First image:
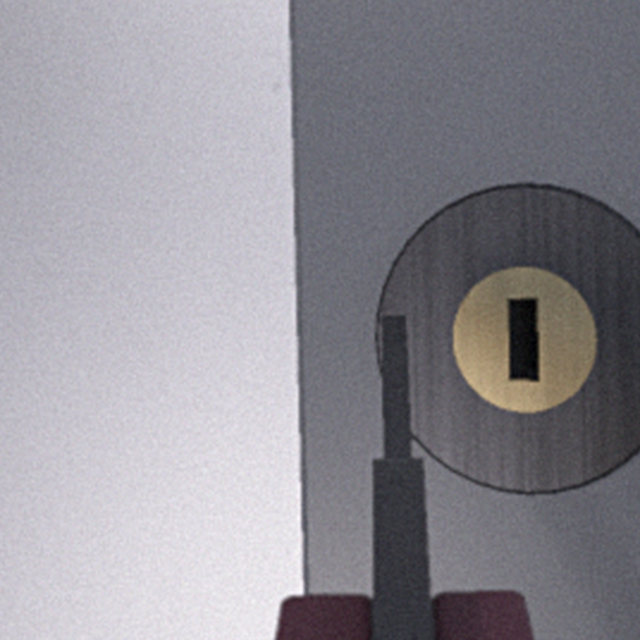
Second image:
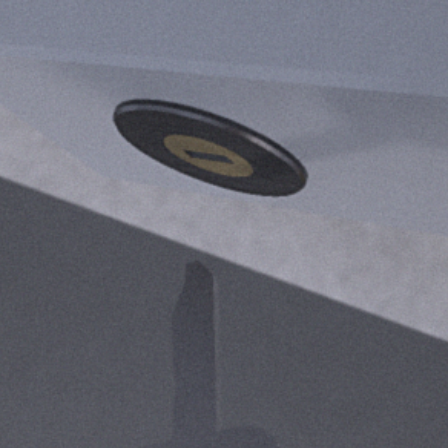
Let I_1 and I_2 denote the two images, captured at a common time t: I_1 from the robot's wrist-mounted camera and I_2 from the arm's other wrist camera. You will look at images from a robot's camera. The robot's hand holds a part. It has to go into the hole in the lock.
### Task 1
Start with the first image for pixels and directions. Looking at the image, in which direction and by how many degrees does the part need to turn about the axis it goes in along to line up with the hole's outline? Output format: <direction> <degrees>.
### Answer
counterclockwise 3.9
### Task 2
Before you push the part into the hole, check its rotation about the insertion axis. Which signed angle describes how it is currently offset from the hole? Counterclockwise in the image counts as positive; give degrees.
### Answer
-3.9°
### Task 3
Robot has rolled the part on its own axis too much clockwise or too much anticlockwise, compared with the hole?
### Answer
clockwise
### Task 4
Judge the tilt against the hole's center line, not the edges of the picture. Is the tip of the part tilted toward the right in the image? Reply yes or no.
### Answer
no
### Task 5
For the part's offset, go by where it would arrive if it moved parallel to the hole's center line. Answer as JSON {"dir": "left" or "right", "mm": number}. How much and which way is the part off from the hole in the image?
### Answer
{"dir": "left", "mm": 8.0}
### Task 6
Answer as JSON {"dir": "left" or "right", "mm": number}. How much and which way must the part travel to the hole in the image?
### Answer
{"dir": "right", "mm": 8.0}
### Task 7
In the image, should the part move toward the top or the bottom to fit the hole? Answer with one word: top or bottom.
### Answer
bottom
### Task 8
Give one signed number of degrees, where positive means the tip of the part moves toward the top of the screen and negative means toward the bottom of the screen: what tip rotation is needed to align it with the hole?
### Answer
-29.1
